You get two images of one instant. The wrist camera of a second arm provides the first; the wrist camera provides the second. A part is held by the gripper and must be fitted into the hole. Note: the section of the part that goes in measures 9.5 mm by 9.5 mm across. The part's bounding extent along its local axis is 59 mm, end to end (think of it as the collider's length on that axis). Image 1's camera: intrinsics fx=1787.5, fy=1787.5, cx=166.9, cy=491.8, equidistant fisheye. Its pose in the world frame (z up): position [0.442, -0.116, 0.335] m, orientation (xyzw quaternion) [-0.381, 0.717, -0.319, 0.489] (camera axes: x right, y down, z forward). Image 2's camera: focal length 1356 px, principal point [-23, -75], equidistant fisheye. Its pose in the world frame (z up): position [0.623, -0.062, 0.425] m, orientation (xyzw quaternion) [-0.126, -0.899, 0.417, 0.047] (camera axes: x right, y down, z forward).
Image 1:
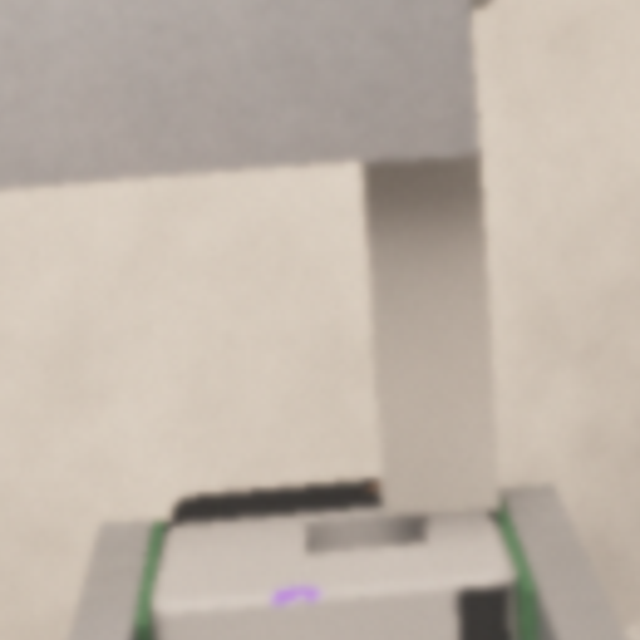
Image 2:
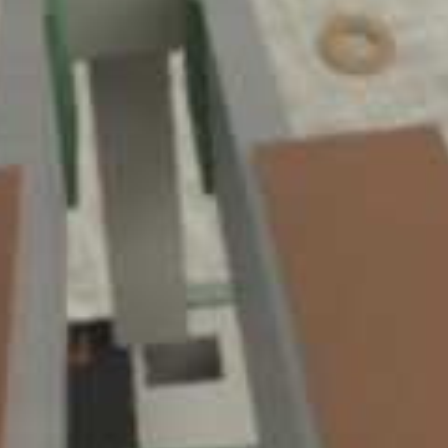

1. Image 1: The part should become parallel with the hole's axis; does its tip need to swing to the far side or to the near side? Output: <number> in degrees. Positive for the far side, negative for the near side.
1
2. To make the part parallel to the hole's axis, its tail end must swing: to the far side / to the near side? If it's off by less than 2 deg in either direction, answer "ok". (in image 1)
ok
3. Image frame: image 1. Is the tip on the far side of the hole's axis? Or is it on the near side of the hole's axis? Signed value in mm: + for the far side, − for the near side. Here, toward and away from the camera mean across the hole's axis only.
3.7
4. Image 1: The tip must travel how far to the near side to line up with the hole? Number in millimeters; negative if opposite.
3.7
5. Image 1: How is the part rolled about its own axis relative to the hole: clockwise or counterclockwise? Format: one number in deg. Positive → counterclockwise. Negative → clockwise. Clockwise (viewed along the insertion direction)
0
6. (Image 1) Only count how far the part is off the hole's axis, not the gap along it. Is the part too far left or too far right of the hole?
right
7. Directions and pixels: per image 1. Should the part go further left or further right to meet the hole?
left
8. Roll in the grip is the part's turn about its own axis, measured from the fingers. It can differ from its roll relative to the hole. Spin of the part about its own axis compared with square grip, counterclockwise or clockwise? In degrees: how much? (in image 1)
0 deg
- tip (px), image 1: [438, 497]
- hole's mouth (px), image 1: [366, 530]
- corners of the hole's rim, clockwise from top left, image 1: [306, 518], [419, 508], [428, 542], [308, 553]
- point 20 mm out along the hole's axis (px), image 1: [345, 293]
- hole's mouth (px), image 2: [181, 359]
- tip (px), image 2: [151, 323]
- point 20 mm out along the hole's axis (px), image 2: [174, 227]
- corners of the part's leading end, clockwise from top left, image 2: [113, 305], [185, 299], [190, 341], [115, 347]
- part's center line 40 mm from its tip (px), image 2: [126, 42]
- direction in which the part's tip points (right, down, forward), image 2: [0.13, 0.94, 0.31]
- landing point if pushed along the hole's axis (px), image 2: [151, 331]
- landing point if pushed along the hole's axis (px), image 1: [439, 511]
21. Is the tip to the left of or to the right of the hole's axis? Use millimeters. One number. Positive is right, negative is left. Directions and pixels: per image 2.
-3.6
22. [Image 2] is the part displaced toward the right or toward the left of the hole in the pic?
toward the left
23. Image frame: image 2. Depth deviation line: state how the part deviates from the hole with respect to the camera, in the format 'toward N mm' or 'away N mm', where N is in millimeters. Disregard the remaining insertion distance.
away 6.4 mm
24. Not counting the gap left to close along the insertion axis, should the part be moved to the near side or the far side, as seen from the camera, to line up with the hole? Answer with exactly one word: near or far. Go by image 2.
near
